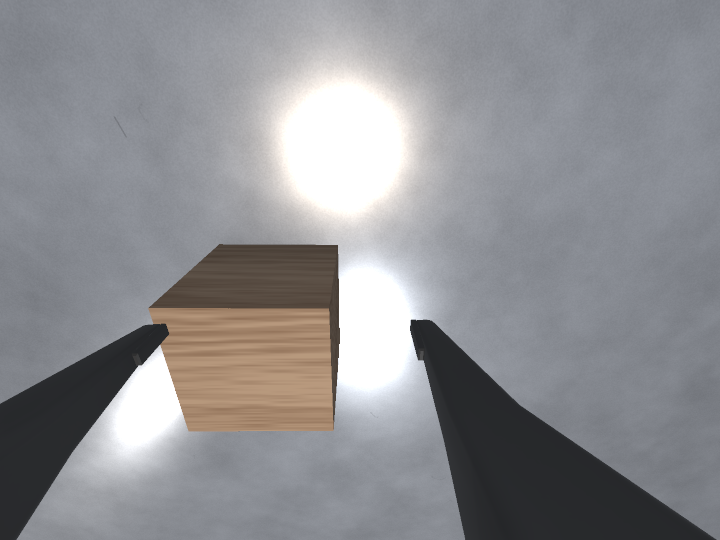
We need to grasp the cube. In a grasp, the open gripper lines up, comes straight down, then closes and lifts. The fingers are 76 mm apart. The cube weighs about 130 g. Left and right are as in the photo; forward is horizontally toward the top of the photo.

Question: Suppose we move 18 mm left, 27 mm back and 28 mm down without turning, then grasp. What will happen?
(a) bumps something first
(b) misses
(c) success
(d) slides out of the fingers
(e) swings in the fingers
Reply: c
